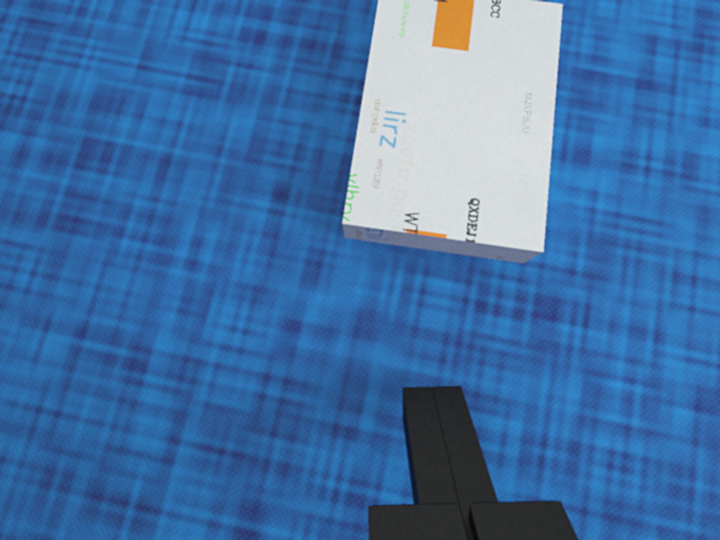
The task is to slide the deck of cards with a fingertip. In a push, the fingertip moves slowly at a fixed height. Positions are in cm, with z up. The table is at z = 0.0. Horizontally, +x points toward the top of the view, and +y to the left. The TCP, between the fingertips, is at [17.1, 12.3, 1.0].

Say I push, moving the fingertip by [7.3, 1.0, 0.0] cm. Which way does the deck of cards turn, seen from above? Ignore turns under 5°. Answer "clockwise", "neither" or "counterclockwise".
clockwise

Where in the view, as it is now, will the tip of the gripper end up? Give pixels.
[392, 165]

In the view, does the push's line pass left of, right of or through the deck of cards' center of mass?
Left of it

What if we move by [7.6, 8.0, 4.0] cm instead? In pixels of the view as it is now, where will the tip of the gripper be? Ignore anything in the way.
[115, 87]

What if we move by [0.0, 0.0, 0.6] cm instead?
[433, 399]
